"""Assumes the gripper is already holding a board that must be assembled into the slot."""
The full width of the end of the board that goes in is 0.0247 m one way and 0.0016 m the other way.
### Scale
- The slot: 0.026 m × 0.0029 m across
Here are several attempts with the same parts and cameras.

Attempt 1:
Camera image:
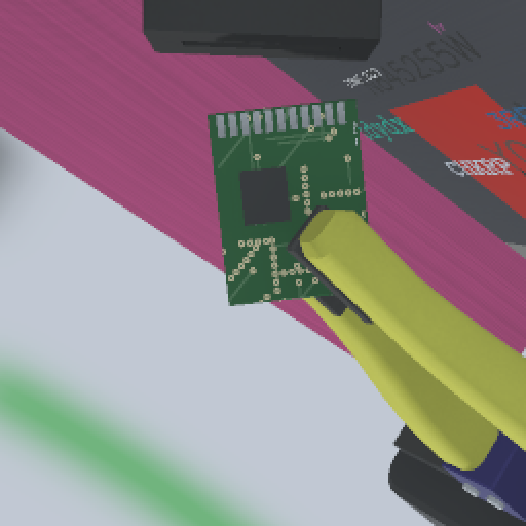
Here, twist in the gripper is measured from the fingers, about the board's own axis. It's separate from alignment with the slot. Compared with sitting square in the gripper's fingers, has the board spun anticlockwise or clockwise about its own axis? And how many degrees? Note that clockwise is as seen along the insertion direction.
24.7° anticlockwise

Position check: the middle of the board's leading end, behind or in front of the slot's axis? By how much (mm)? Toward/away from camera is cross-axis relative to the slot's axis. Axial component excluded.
0 mm

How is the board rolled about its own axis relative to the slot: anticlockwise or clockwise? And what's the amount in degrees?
0.1° anticlockwise

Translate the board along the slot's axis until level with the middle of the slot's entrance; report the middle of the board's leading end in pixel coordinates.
(283, 47)

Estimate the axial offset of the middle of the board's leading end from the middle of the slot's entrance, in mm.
10

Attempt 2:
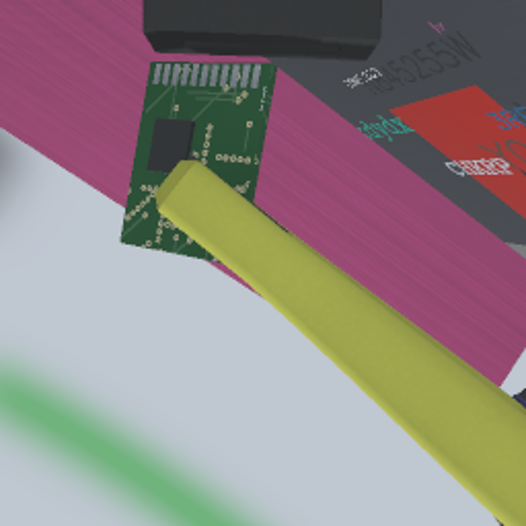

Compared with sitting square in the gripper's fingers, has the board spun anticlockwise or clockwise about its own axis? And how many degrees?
31.3° anticlockwise

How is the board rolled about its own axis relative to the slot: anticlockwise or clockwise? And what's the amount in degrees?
30.7° anticlockwise

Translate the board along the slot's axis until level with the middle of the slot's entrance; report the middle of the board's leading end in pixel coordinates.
(211, 44)

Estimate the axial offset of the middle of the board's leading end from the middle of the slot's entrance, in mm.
3

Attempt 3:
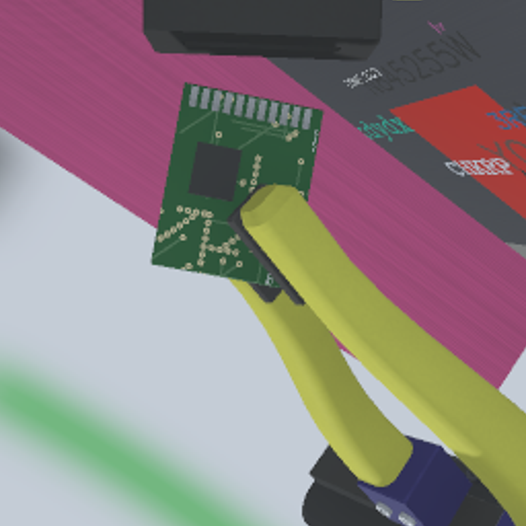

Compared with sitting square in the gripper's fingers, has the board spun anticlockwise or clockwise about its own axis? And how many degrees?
28.1° anticlockwise

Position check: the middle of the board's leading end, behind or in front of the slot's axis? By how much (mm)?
6 mm behind

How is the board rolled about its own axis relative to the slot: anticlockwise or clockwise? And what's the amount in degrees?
2.7° clockwise

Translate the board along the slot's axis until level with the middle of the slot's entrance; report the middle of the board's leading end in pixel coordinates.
(255, 55)

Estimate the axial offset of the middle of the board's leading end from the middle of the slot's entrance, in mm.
7

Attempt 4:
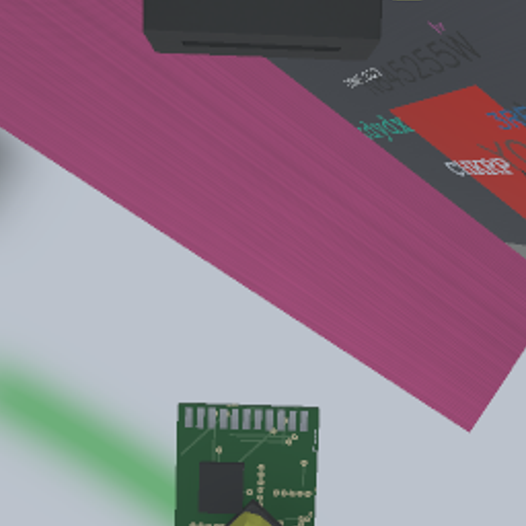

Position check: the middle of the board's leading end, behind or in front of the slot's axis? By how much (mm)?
0 mm

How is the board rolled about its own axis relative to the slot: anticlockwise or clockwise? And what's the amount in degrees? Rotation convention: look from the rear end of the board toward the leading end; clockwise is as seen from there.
0.0°

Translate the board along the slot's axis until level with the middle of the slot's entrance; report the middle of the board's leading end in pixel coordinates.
(261, 46)

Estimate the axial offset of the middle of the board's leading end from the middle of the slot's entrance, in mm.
61

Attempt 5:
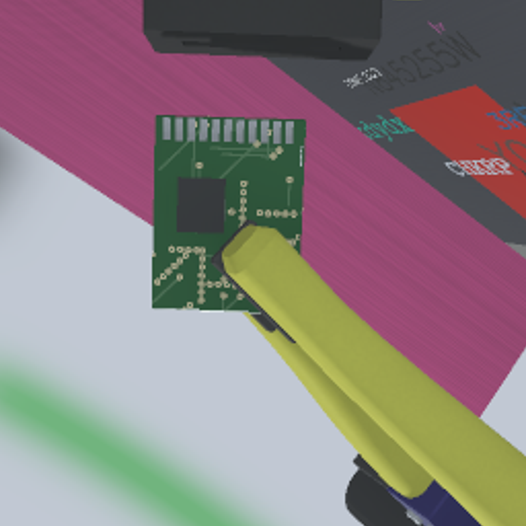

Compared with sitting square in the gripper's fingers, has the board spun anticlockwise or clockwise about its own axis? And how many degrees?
25.3° anticlockwise

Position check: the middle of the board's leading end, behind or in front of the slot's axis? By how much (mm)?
2 mm in front

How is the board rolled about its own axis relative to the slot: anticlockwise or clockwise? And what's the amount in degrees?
3.0° anticlockwise

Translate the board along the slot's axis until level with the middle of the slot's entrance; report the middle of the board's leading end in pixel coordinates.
(233, 42)

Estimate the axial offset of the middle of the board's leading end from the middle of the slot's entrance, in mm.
12

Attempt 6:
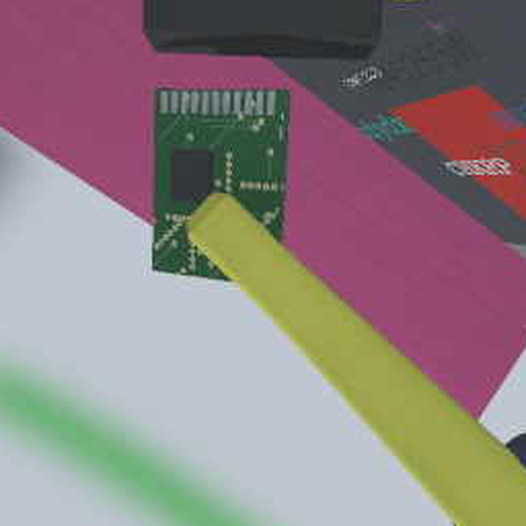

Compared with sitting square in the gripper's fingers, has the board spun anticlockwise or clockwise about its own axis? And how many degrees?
24.7° anticlockwise

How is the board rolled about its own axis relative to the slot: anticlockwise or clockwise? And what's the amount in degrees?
24.7° anticlockwise

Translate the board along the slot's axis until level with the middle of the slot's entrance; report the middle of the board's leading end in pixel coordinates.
(221, 44)

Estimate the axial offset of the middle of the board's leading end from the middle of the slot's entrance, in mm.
7
